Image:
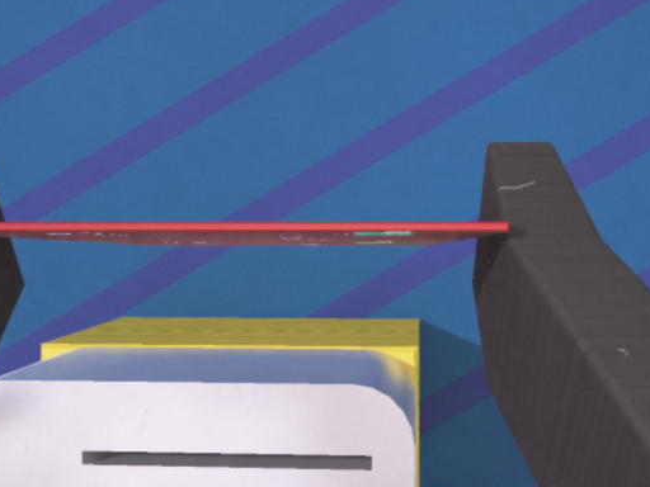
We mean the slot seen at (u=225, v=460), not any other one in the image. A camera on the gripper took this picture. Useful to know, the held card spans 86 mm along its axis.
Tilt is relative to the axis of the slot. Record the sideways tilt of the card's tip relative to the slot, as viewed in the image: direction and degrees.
Left, 4°
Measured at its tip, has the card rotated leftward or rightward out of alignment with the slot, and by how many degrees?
Leftward, 4°
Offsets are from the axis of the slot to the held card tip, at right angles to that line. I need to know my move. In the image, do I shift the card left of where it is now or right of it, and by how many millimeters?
Left of it, 12.4 mm
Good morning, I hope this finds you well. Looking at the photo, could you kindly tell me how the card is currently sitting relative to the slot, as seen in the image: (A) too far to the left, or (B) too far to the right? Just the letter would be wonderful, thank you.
B
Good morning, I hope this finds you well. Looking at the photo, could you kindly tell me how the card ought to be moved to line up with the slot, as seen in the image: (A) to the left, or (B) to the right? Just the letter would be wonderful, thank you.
A
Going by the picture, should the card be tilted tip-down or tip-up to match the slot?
tip-up
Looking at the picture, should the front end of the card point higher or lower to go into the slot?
higher
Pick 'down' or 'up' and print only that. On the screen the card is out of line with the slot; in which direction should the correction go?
down
